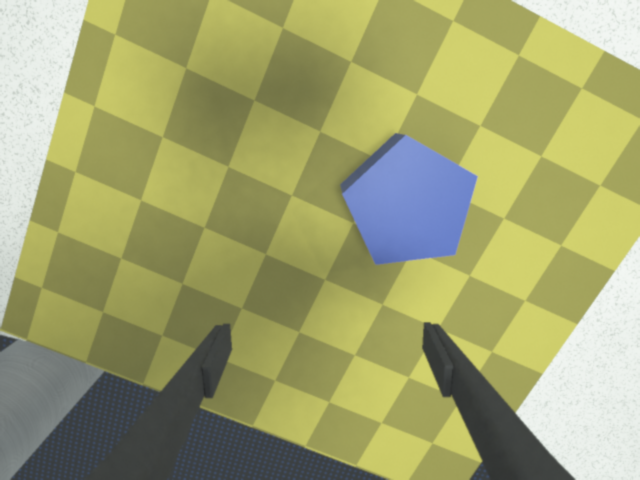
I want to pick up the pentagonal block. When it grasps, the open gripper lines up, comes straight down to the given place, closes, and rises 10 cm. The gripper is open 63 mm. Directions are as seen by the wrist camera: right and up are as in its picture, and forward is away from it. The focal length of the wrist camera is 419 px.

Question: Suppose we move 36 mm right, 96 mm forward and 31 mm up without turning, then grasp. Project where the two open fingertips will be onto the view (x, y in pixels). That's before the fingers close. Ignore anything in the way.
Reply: (331, 241) and (444, 240)

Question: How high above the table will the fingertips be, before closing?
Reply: 24 mm

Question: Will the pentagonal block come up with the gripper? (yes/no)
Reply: no

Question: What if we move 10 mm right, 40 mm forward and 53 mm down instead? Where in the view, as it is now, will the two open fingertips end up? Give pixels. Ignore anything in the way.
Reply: (273, 439) and (422, 438)

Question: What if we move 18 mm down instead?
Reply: (231, 392) and (422, 391)

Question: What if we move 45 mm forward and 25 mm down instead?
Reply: (253, 370) and (397, 369)

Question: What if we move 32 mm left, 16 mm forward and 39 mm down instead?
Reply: (154, 431) and (325, 430)

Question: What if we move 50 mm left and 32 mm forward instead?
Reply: (124, 318) and (278, 317)

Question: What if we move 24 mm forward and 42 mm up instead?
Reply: (243, 213) and (406, 211)

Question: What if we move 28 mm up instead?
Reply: (231, 251) and (422, 250)
